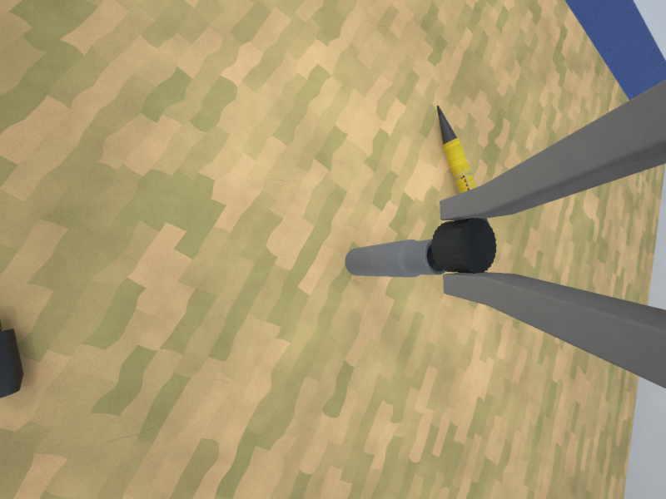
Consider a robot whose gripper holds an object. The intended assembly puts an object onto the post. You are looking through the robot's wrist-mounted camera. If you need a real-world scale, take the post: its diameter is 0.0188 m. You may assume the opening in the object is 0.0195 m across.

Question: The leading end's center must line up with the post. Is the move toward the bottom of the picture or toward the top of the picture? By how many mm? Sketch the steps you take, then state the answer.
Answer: Leading end at [450, 246], post at [438, 256]
Gap along the axis ≈ 7.9 mm
Pushed straight on, it lands at [437, 248]
Its miss has a component of 8.5 px toward the top of the picture
Scale that way ≈ 1.95 px/mm
Offset = 8.5 / 1.95 = 4.4 mm
=> Down, 4.4 mm
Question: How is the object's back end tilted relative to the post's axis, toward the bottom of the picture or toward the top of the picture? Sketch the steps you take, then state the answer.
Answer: Leading end at [450, 246]
10 mm back along its center line: [468, 245]
If it were straight, that would be at [467, 244]
The difference has a component of 1.1 px toward the bottom of the picture
At about 2.21 px/mm, that's 1.1 / 2.21 = 0.5 mm
Its back end leans asin(0.5 / 10) = 3° that way, so its leading end points toward the top of the picture
=> Down
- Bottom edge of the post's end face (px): [440, 274]
